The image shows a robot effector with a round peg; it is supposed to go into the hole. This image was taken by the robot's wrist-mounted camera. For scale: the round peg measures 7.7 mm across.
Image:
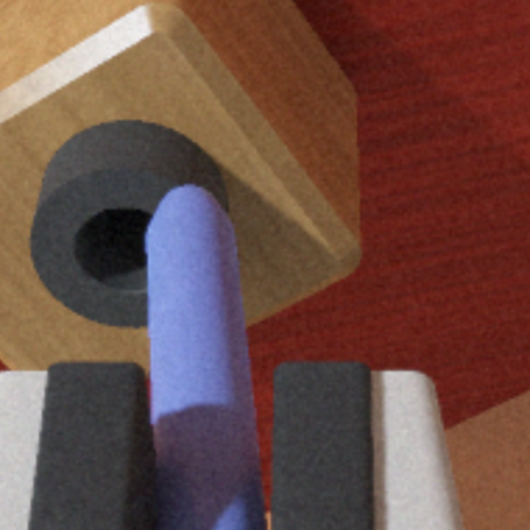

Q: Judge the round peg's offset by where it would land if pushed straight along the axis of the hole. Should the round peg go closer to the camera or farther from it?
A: Farther
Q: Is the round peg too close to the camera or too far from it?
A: Too close
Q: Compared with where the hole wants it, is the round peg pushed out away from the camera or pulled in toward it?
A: Pulled in
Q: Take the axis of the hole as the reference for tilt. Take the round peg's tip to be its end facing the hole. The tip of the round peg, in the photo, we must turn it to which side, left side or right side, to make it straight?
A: right
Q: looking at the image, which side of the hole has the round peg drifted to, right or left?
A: right
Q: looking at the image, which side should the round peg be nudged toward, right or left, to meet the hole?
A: left
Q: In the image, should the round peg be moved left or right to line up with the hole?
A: Left
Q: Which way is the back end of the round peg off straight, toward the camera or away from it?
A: Toward the camera, by 3.1°.
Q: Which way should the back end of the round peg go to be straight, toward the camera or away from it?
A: Away from the camera, by 3.1°.
